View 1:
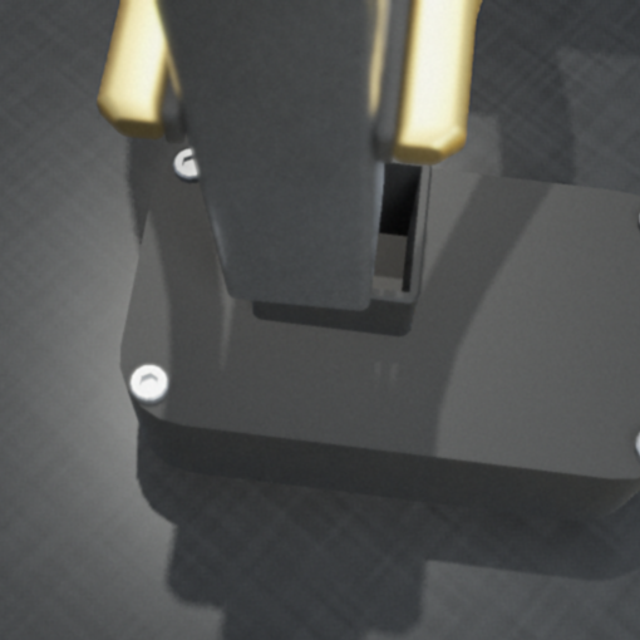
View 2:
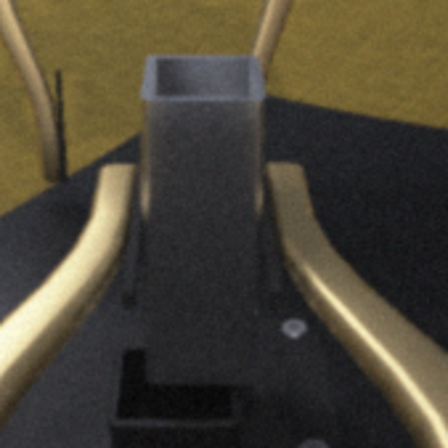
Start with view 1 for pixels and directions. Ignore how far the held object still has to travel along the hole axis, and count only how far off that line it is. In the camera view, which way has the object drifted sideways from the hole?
To the left
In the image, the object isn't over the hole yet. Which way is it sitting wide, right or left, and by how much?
Left, 5 mm
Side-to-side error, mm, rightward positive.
-5 mm
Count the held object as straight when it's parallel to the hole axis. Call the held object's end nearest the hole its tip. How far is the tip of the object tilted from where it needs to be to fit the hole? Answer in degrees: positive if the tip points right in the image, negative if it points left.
+4°
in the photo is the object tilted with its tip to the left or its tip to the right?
right
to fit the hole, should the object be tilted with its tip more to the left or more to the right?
left
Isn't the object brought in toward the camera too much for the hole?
Yes
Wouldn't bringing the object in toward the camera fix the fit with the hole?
No
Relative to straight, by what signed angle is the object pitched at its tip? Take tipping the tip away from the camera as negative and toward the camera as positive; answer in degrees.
-3°
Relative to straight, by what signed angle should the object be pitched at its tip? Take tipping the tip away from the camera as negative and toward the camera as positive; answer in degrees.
+3°
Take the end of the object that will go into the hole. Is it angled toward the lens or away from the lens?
Away from the lens
